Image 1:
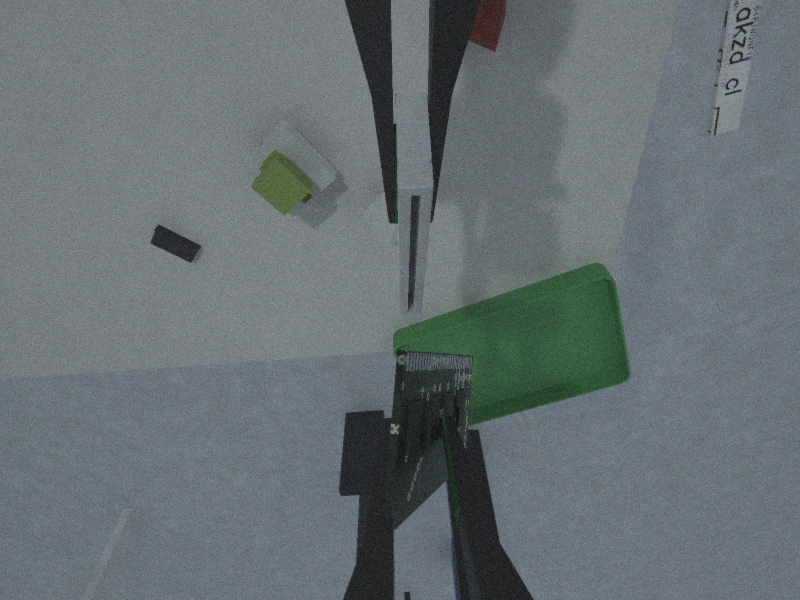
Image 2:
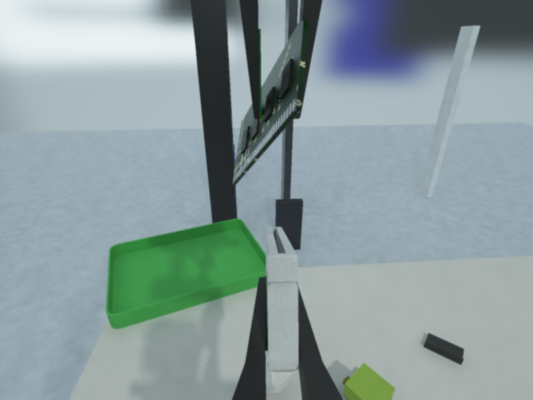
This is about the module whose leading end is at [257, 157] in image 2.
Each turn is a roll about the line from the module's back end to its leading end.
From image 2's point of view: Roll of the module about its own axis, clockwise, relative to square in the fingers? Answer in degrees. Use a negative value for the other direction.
21

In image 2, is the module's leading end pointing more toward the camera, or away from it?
toward
